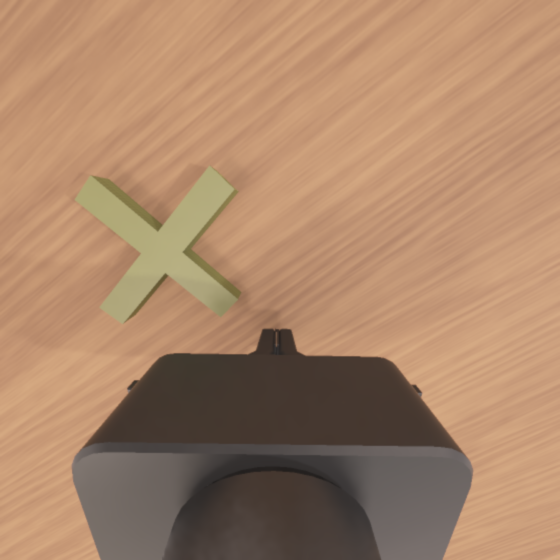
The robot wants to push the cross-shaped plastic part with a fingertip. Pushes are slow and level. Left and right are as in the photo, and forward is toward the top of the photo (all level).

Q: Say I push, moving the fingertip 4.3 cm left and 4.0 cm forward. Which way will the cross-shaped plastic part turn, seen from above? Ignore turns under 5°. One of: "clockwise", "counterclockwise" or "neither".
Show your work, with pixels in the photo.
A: The push goes from (276, 341) to (208, 286).
In the photo, it goes mostly left.
The center of mass is at (167, 251).
The push's line passes through the center of mass.
Pushing left, through the center of mass, slides it with almost no turn.
Answer: neither
